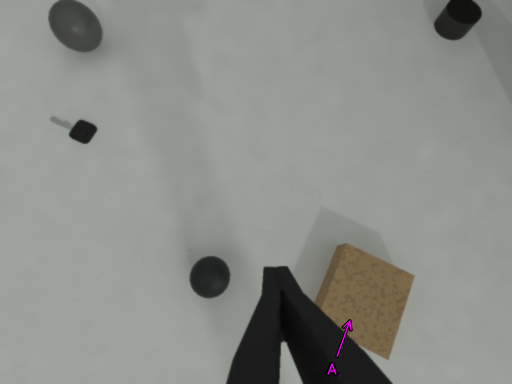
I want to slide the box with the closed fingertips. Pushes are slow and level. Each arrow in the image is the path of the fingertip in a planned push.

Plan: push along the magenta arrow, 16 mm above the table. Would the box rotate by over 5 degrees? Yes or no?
No
